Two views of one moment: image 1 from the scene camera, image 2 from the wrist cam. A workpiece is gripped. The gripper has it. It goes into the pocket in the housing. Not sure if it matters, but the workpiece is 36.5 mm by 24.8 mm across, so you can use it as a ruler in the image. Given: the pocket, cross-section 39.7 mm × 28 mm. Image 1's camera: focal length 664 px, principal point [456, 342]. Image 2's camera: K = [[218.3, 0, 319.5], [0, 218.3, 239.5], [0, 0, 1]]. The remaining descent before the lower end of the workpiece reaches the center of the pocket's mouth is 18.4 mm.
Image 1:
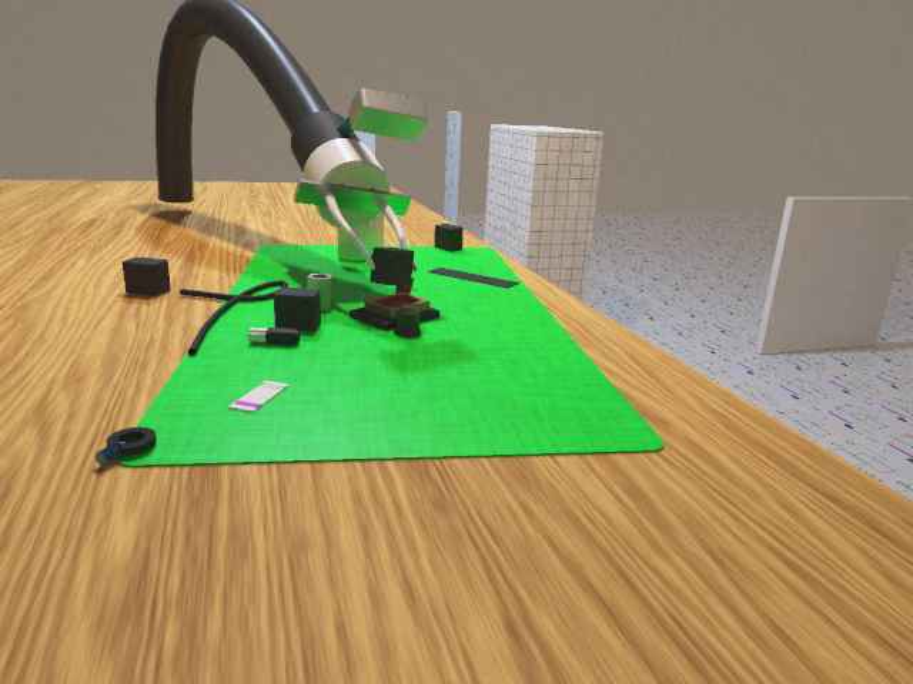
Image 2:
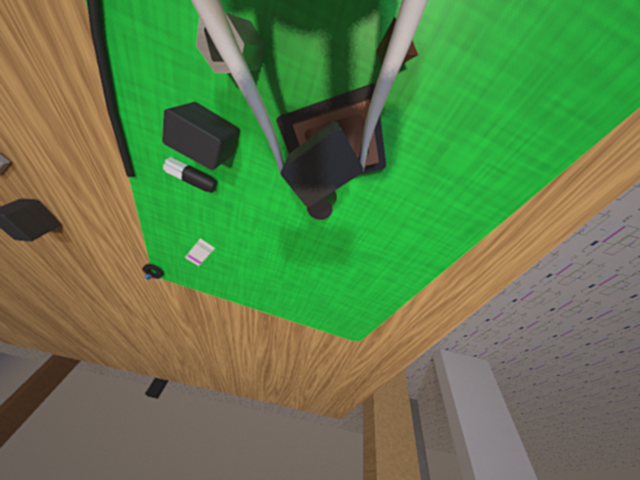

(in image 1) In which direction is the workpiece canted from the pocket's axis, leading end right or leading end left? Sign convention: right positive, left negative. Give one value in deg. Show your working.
Leading end at [390, 283]
30 mm back along its center line: [394, 251]
If it were straight, that would be at [390, 251]
The difference has a component of 3.2 px right
At about 1.09 px/mm, that's 3.2 / 1.09 = 2.9 mm
Its back end leans asin(2.9 / 30) = 6° that way, so its leading end points left
So: -6

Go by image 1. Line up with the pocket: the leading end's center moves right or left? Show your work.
Leading end at [390, 283], pocket at [397, 300]
Gap along the axis ≈ 18.4 mm
Pushed straight in, it lands at [390, 302]
Its miss has a component of 7.2 px left
Scale that way ≈ 1.06 px/mm
Offset = 7.2 / 1.06 = 6.8 mm
So: right

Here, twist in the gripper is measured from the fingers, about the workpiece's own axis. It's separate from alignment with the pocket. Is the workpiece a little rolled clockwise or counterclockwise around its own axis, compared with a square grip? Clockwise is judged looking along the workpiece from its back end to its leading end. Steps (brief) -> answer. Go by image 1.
Across its leading end, its midline runs from [380, 281] to [401, 285]
Square in the fingers, that would run from [384, 281] to [396, 285]
So it's rolled about 31° counterclockwise
So: counterclockwise

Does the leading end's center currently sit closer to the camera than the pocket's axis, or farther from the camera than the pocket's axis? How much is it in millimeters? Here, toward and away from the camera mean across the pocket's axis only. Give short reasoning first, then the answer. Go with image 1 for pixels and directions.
Image 1: leading end at [390, 283], pocket at [397, 300]
Image 2: leading end at [321, 156], pocket at [336, 144]
Let g be the gap along the axis, d the offset away from image 1's camera, and s the offset to the right in image 1
s ≈ -6.8 mm
In image 1 it looks 16.1 mm out along the axis: 0.96 g + 0.28 d = 16.1
In image 2 it looks 9.1 mm out along the axis: 0.29 g - 0.94 d + 0.17 s = 9.1
Solving: g = 18.3 mm, d = -5.3 mm
So: closer, 5.3 mm

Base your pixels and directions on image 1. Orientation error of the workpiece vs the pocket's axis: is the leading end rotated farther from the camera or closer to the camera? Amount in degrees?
closer, 9 degrees

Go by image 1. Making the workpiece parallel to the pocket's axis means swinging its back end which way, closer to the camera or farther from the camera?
closer

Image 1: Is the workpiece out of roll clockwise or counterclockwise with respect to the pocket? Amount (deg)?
counterclockwise, 18 degrees

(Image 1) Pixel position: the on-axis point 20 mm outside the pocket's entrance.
[397, 280]

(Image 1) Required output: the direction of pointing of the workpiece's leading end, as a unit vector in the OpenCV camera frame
[-0.13, 0.97, 0.18]

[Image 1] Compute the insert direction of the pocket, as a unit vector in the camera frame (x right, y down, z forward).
[-0.04, 0.94, 0.34]

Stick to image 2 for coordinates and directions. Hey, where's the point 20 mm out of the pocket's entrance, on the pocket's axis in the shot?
[334, 154]

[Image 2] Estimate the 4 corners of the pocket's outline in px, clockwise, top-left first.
[302, 130], [362, 112], [370, 156], [315, 170]

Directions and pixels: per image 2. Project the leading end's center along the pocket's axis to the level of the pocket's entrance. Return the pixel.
[324, 147]
